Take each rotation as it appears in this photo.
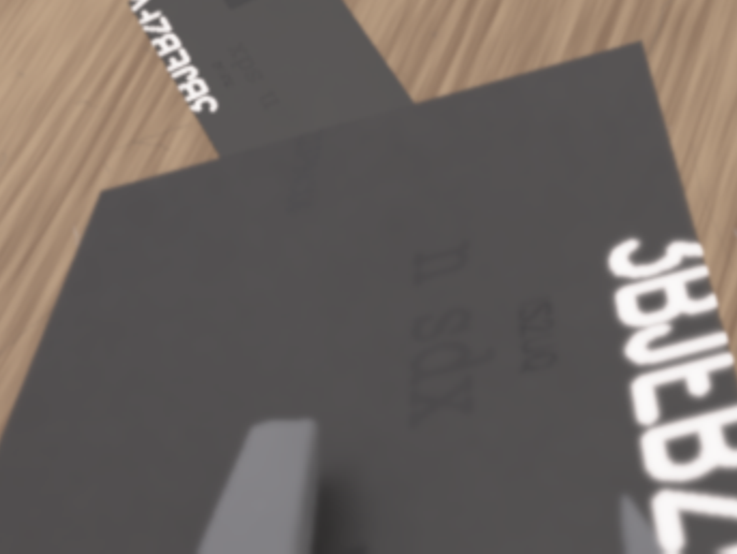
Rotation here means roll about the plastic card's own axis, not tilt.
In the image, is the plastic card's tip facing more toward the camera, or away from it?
away
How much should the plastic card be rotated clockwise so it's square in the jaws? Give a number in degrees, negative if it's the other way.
16
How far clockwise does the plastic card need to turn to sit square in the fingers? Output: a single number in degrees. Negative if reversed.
16
